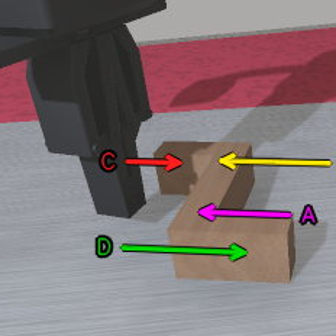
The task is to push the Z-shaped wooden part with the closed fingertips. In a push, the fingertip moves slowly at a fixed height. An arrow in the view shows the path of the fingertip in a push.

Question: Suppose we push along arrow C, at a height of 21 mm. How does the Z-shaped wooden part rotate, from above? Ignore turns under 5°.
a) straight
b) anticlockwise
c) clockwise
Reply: c
